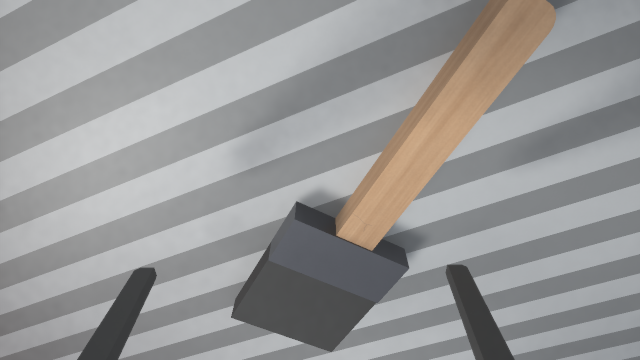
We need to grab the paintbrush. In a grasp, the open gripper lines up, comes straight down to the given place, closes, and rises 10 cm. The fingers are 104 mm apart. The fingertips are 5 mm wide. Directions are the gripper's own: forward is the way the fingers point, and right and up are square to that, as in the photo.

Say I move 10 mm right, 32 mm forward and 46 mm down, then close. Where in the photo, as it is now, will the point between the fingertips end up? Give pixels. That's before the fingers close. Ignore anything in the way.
[329, 291]

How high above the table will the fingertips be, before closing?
8 mm

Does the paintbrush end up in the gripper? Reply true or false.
true
